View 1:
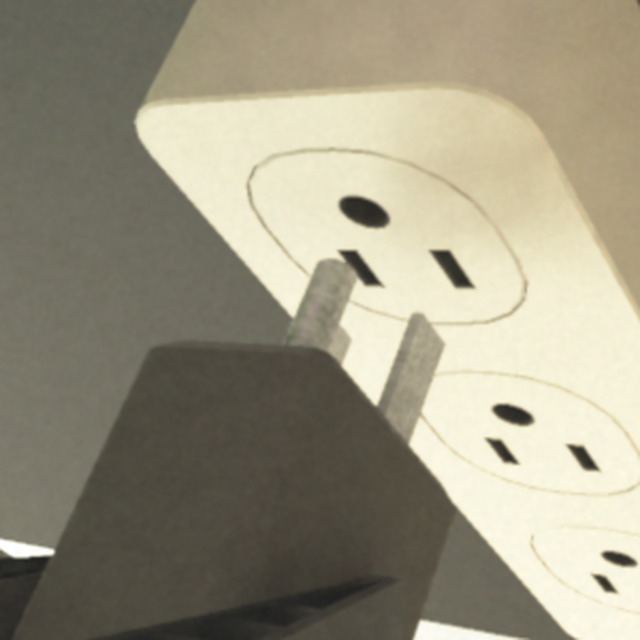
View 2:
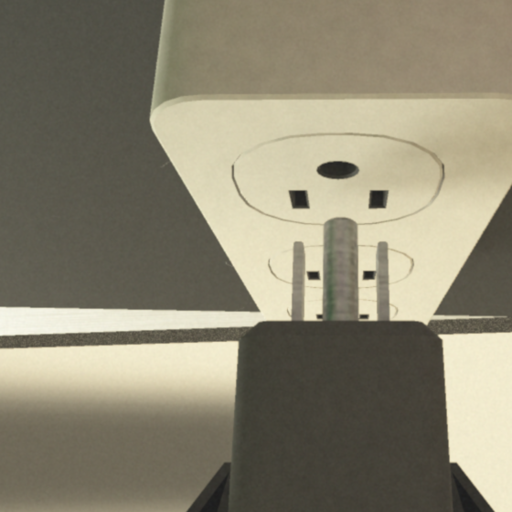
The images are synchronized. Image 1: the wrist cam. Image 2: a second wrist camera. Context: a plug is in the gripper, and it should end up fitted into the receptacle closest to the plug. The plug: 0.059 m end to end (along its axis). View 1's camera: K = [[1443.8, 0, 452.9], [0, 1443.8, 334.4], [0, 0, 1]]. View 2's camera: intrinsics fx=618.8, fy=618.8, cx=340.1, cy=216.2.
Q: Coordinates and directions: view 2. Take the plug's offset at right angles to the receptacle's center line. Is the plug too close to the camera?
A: Yes.
